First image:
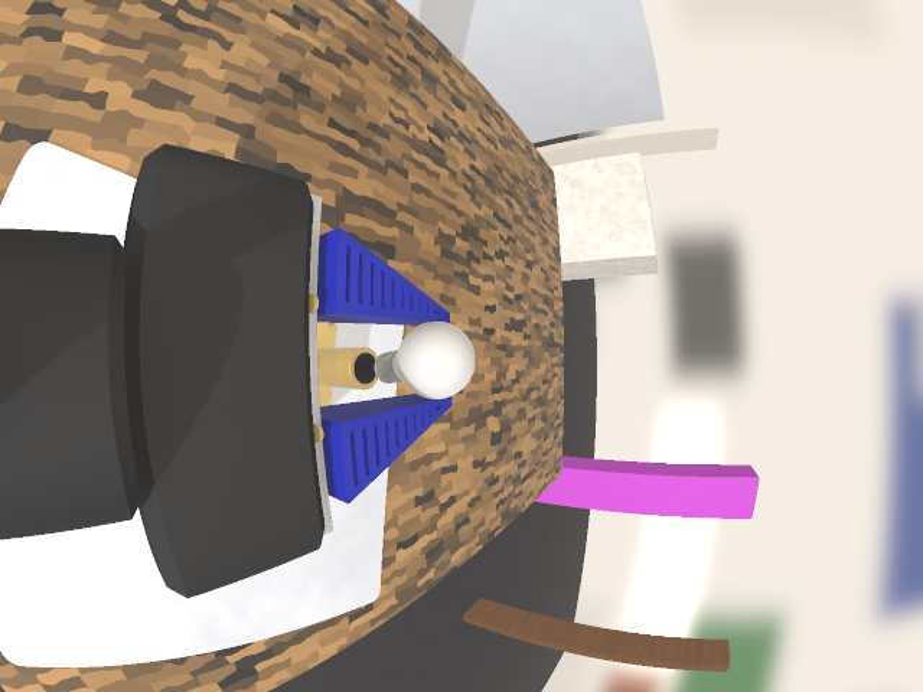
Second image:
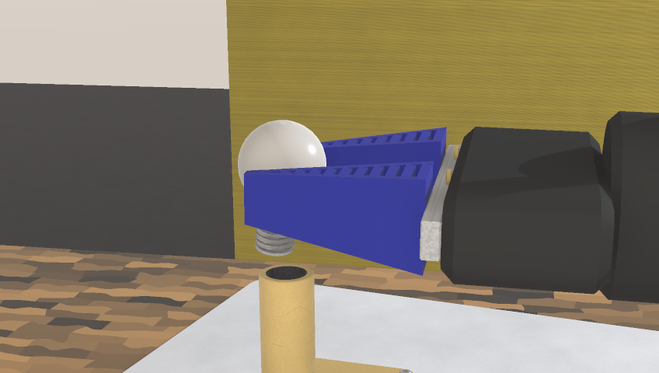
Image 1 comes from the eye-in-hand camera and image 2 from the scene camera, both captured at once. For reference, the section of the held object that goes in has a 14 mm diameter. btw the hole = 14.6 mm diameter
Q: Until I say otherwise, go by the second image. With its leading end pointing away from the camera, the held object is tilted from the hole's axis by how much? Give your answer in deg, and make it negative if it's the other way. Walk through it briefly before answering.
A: Leading end at (274, 248)
30 mm back along its center line: (281, 168)
If it were straight, that would be at (272, 164)
The difference has a component of 3.1 px towards the camera
At about 0.7 px/mm, that's 3.1 / 0.7 = 4.4 mm
Its tail end leans asin(4.4 / 30) = 8° that way, so its leading end points away from the camera
Answer: 8
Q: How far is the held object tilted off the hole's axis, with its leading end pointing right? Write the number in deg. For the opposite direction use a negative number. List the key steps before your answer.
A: Leading end at (274, 248)
30 mm back along its center line: (281, 168)
If it were straight, that would be at (272, 164)
The difference has a component of 9.4 px right
At about 2.95 px/mm, that's 9.4 / 2.95 = 3.2 mm
Its tail end leans asin(3.2 / 30) = 6° that way, so its leading end points left
Answer: -6
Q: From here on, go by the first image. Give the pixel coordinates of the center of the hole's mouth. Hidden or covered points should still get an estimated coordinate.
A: (365, 368)
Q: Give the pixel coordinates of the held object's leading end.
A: (386, 368)
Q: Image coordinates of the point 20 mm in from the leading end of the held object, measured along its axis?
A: (415, 363)
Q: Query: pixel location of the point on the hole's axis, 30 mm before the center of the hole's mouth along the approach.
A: (416, 369)
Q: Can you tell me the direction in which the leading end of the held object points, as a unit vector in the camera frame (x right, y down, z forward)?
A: [-0.76, 0.13, 0.64]
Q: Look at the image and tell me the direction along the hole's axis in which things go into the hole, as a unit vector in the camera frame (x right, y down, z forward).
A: [-0.85, 0.01, 0.53]
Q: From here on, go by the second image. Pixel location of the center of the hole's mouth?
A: (286, 272)
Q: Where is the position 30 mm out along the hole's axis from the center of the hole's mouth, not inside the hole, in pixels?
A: (284, 190)
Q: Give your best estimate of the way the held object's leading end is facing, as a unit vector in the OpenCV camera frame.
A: [-0.10, 0.92, 0.39]
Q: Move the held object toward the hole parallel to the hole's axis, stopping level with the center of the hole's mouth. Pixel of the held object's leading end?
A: (274, 272)
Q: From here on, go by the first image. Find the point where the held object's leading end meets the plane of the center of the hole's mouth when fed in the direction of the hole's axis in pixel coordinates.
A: (372, 367)
